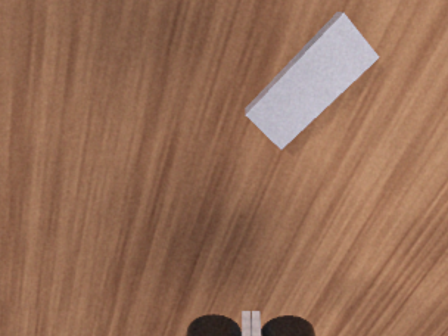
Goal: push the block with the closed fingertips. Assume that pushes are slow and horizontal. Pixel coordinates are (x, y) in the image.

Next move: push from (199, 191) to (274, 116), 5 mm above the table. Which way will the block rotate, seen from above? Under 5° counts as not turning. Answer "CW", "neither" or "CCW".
neither
